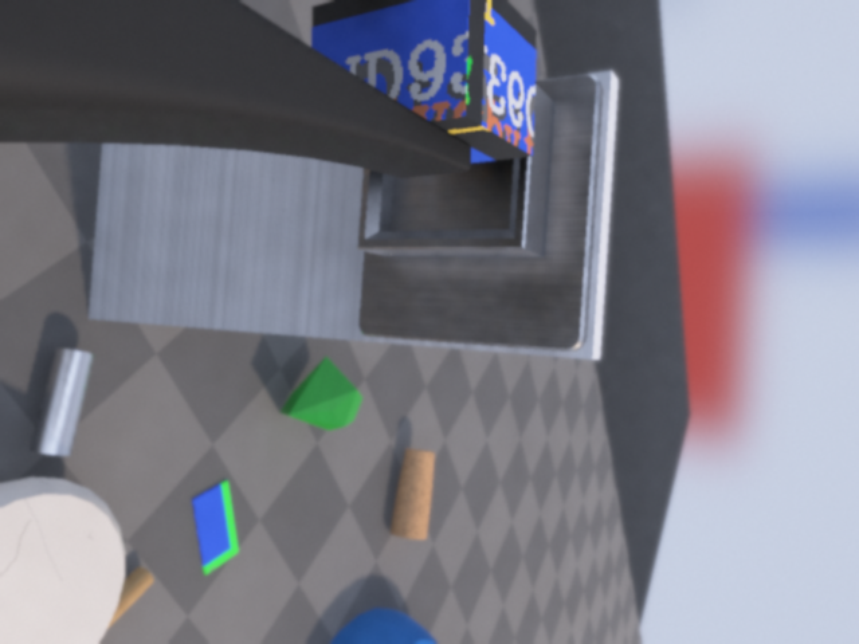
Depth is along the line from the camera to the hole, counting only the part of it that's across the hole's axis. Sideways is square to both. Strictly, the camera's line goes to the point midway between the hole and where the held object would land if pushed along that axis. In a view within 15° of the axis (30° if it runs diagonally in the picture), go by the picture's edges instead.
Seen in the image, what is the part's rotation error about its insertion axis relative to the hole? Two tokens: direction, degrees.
anticlockwise 2
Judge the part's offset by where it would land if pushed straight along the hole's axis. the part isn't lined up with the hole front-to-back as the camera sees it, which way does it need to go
back, away from the camera
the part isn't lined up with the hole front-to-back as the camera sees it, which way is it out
forward, toward the camera
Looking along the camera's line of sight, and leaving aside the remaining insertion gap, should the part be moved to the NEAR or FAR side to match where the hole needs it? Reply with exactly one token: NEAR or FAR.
FAR
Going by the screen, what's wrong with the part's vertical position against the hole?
It's high
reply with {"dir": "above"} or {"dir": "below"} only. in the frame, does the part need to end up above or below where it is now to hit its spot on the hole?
{"dir": "below"}
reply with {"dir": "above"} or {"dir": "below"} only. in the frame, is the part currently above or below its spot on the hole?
{"dir": "above"}
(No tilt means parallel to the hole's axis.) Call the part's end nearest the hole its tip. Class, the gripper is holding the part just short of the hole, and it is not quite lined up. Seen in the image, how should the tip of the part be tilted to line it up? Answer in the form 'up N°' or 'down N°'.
down 2°
